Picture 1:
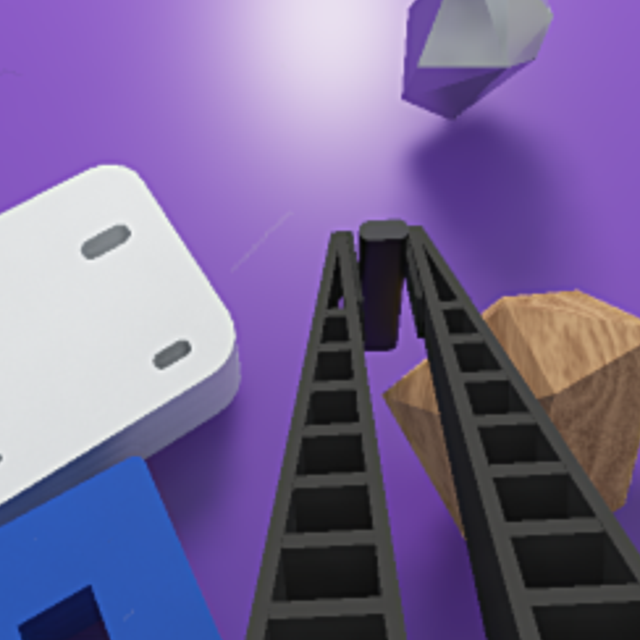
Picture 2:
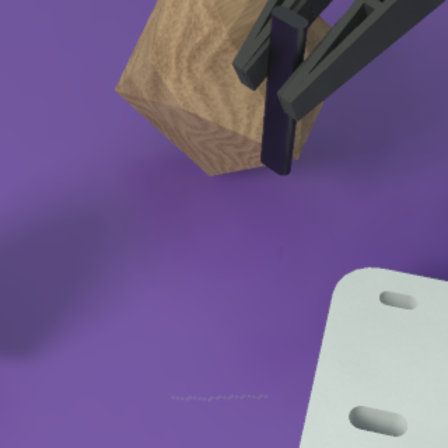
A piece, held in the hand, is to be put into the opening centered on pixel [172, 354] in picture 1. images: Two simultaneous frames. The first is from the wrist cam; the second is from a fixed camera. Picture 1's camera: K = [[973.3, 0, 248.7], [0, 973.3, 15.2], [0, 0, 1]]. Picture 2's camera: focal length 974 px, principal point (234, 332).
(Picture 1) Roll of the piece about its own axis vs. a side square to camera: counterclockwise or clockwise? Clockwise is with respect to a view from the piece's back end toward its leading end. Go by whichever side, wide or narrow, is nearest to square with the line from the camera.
counterclockwise
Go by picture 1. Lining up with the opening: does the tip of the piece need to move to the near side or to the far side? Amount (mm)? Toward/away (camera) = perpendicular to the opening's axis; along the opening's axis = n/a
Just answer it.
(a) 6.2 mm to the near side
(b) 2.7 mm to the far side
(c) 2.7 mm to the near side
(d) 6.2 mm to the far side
d
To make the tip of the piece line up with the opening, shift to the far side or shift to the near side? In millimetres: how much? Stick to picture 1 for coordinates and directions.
far side, 6.2 mm
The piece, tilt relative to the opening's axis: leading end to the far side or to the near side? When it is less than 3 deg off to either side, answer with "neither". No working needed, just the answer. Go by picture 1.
neither
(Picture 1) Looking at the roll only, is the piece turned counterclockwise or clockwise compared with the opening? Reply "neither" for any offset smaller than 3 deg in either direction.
clockwise
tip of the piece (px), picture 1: (376, 342)
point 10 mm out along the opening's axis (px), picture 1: (165, 330)
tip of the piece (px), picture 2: (275, 165)
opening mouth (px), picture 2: (398, 300)
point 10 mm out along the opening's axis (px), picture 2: (406, 270)
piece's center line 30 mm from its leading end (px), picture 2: (286, 54)
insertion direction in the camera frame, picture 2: [-0.04, 0.58, 0.82]
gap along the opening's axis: 9.1 mm
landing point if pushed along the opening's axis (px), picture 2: (272, 193)
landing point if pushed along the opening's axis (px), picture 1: (374, 364)
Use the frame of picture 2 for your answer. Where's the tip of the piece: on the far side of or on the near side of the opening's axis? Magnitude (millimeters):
far side, 24.1 mm
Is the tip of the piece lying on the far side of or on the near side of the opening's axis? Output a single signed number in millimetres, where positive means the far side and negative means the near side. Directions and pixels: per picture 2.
+24.1
